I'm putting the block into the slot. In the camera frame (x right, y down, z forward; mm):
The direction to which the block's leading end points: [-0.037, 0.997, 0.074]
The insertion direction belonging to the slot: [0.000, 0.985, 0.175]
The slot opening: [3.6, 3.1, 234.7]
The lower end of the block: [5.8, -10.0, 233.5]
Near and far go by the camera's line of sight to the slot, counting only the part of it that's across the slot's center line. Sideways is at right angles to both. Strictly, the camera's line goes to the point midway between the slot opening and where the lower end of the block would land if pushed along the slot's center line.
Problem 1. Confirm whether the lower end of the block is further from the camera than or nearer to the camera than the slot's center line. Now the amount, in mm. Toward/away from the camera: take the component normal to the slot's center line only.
further, 1.1 mm

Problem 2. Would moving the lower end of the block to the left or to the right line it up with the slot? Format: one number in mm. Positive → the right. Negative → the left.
-2.1

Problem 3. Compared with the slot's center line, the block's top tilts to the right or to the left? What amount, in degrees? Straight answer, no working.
right, 2 degrees

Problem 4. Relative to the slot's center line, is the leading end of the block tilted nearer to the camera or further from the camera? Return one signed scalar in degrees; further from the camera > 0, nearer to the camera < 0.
-6
